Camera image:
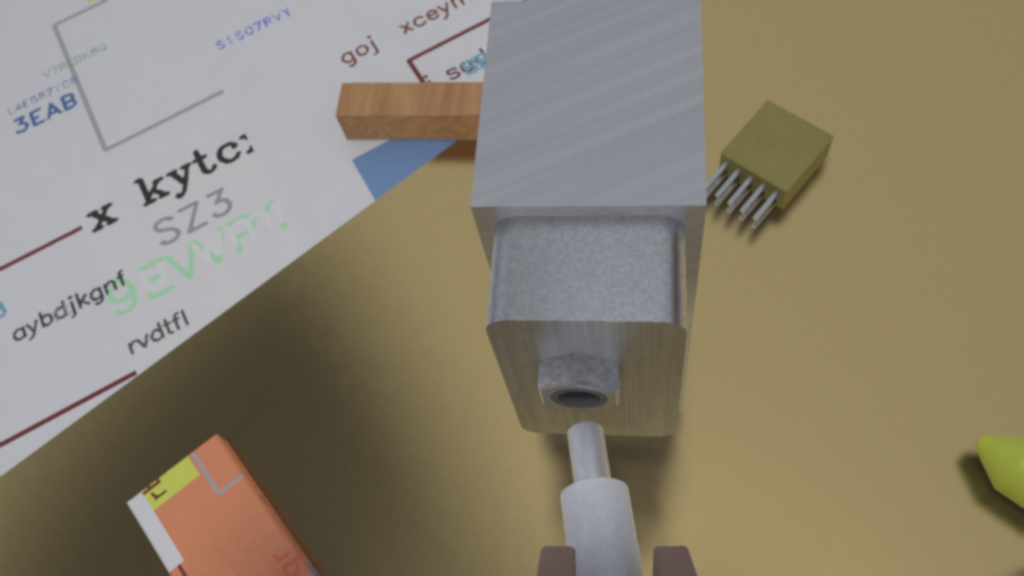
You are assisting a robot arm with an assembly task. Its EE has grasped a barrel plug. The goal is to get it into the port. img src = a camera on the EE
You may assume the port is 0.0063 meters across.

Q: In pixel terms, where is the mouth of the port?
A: x=579, y=398
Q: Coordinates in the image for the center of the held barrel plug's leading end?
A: x=584, y=426
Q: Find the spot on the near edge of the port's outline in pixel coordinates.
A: x=579, y=391
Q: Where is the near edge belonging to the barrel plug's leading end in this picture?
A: x=584, y=420
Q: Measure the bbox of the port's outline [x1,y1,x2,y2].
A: [557, 390, 600, 405]
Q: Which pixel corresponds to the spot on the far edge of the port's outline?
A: x=578, y=405
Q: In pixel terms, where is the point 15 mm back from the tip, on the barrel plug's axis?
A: x=598, y=519
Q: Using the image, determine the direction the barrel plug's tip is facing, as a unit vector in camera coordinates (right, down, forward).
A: [-0.08, -0.79, 0.61]
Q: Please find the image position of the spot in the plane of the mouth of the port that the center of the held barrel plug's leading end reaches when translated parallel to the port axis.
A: x=584, y=411
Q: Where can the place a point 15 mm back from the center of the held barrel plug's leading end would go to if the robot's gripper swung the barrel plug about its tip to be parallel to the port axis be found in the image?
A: x=580, y=526
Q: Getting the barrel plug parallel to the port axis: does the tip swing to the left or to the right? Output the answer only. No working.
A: Right
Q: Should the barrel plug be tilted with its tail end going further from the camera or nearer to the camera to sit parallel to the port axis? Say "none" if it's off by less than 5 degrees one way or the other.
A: Further
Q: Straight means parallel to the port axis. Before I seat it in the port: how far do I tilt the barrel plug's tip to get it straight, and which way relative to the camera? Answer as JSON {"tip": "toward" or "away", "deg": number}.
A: {"tip": "toward", "deg": 11}
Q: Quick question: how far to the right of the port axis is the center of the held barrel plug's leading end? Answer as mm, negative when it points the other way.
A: 1.0
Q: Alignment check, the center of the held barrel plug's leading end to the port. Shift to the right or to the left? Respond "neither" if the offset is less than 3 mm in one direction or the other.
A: neither
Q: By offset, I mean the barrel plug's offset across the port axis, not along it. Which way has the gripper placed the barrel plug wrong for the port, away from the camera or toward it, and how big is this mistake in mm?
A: Away from the camera, 5.9 mm.
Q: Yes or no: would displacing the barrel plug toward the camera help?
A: Yes
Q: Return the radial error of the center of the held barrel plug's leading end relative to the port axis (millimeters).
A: 6.0
